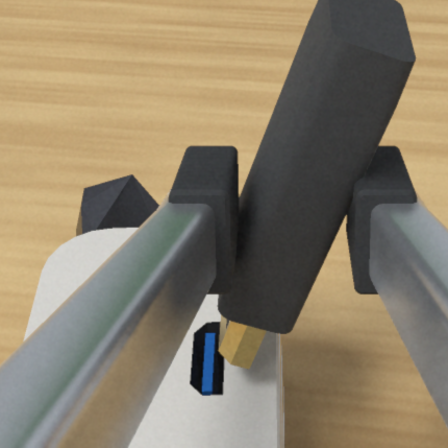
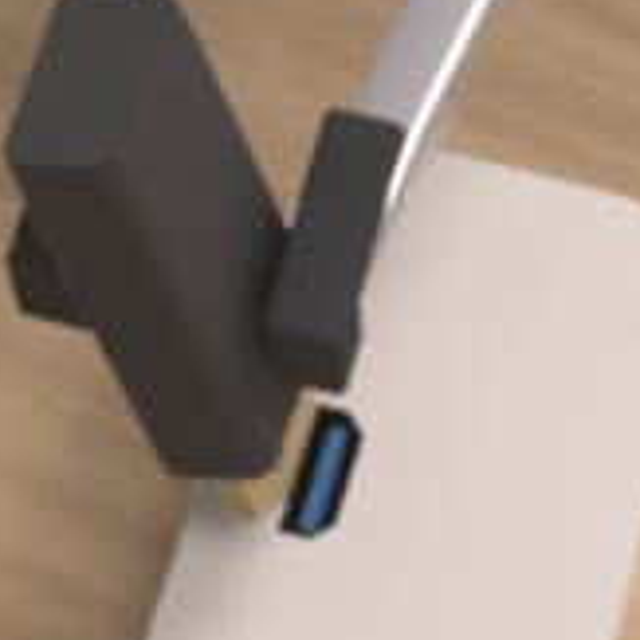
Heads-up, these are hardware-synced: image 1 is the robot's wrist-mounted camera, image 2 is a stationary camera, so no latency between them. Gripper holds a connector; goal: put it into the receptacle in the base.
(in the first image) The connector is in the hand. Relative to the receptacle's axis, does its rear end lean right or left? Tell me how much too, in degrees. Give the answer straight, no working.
21.8° right
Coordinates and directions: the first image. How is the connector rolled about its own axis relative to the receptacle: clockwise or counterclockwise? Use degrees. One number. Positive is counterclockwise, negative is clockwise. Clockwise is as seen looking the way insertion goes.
-1.2
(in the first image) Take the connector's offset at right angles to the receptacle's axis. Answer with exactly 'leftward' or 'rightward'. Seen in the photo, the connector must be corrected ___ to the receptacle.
leftward
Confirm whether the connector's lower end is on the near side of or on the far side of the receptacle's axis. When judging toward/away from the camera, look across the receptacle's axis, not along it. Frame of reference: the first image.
Far side
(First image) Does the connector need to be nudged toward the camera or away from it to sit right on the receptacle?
Toward it
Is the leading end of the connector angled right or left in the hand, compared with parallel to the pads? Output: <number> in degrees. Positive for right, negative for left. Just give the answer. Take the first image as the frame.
-19.8
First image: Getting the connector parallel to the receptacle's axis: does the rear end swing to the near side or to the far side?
Near side
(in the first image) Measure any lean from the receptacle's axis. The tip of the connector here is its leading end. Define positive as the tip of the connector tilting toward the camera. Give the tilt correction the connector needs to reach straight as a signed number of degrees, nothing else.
-1.6
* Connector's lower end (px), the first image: (234, 332)
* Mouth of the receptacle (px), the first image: (208, 357)
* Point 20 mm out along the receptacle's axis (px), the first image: (195, 249)
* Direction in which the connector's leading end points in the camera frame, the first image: [-0.34, 0.79, 0.51]
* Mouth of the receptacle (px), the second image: (323, 473)
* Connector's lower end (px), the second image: (277, 454)
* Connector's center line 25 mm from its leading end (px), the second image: (187, 273)
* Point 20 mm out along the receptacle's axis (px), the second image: (346, 330)
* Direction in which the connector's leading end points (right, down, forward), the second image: [0.33, 0.56, 0.76]
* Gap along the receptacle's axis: 3.2 mm
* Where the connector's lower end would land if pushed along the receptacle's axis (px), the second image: (274, 476)
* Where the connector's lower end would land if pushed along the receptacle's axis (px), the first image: (236, 348)
